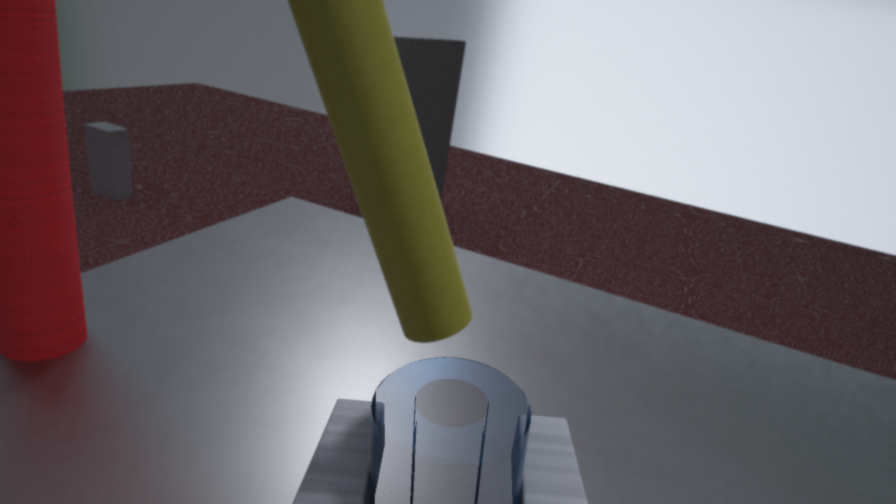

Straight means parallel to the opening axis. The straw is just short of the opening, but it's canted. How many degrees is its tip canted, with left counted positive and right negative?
-19°
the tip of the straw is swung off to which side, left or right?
right
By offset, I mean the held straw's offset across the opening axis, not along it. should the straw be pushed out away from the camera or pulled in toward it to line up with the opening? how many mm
pushed out away from the camera, 3.1 mm
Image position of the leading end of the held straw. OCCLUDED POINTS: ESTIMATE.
(437, 321)
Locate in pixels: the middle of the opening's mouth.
(451, 401)
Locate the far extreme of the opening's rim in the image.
(452, 378)
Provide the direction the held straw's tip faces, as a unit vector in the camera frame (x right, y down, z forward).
[0.26, 0.89, 0.38]
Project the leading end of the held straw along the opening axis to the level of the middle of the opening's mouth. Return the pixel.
(431, 418)
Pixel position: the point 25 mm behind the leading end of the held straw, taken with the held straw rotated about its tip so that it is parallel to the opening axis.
(454, 55)
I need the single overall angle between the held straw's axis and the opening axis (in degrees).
19 deg
